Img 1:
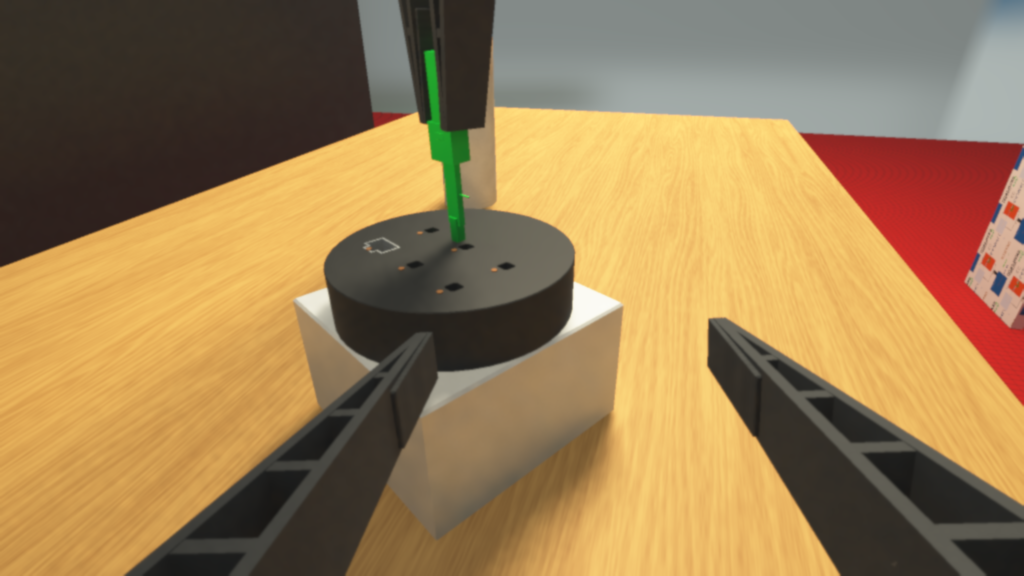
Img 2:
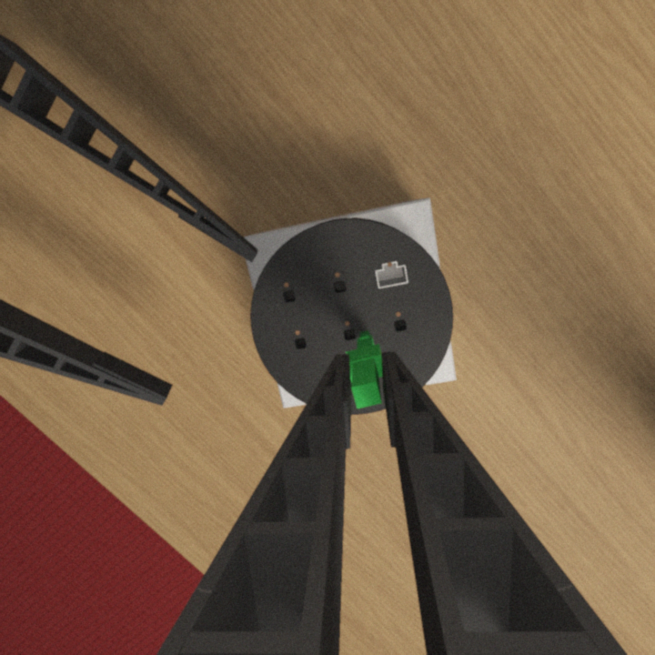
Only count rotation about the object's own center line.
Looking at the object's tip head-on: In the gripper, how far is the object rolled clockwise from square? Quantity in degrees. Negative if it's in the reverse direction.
11
